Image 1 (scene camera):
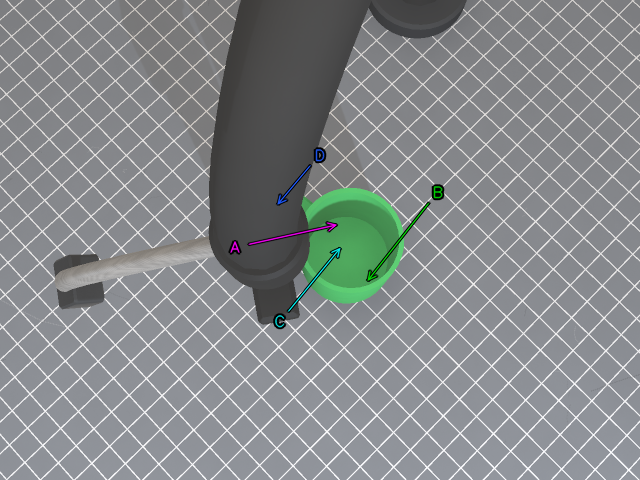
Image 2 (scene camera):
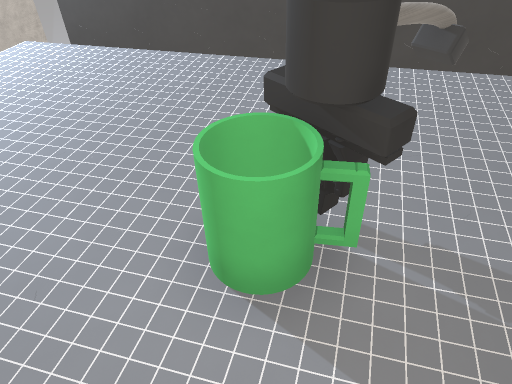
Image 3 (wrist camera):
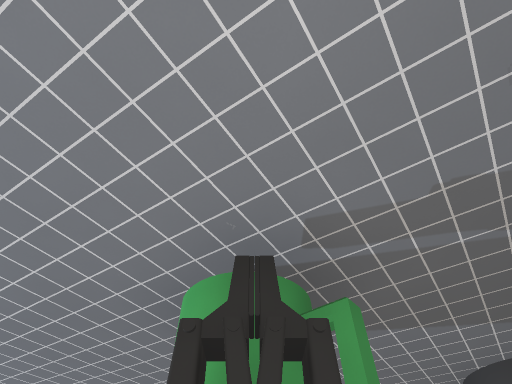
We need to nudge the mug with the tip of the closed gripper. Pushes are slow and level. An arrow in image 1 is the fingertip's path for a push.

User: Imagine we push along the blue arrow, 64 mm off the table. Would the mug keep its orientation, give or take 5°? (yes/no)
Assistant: no
